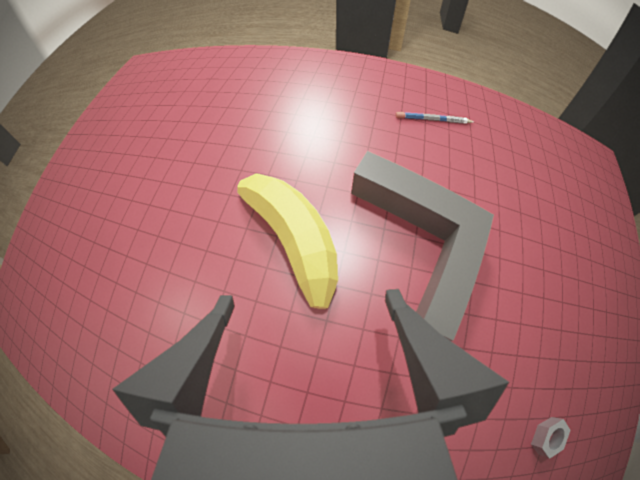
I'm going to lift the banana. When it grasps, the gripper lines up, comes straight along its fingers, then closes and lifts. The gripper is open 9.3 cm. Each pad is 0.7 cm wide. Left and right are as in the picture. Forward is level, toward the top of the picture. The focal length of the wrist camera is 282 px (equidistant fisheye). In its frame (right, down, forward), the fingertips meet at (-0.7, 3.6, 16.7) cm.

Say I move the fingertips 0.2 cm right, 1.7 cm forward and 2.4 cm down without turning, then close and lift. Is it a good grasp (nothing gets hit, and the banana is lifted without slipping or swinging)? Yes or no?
No
